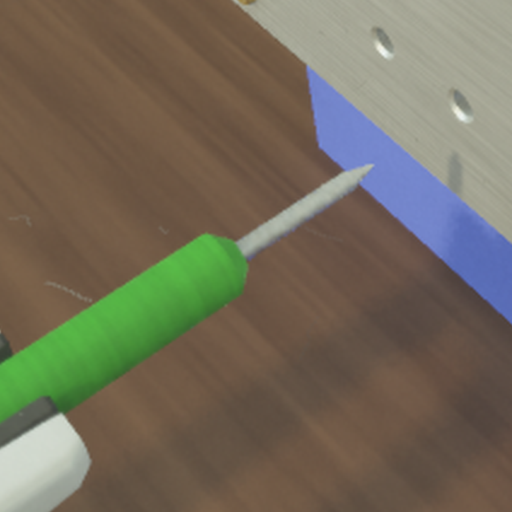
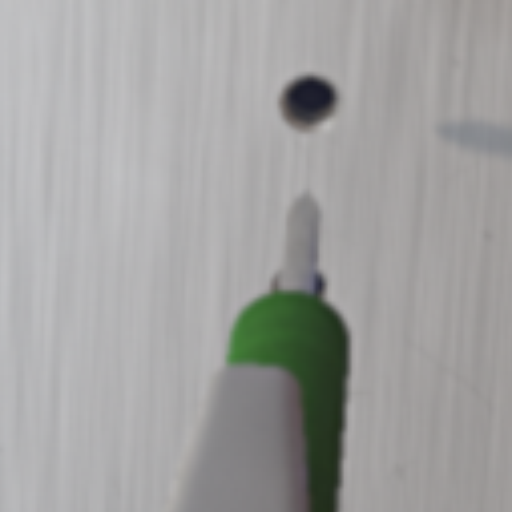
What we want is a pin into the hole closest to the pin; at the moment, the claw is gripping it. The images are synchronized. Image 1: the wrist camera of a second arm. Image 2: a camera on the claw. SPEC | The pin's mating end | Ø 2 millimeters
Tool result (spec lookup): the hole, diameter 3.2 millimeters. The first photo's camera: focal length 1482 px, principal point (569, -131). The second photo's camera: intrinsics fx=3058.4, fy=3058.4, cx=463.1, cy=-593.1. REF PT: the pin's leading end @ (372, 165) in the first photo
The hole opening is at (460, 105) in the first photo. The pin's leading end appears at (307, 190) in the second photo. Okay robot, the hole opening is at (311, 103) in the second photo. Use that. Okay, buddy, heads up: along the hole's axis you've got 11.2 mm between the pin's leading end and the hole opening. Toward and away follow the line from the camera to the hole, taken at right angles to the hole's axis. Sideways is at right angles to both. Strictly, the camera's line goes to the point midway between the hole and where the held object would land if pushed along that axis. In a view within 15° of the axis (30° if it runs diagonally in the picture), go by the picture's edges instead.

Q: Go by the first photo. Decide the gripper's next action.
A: It's lined up and straight, so slide it straight in.
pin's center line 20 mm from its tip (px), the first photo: (197, 281)
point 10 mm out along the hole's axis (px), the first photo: (382, 156)
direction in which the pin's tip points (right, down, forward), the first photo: [0.72, -0.42, 0.55]
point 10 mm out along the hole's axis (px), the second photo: (303, 179)
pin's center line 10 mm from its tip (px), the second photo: (297, 276)
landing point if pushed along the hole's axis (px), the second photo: (316, 104)
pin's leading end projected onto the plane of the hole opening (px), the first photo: (460, 107)
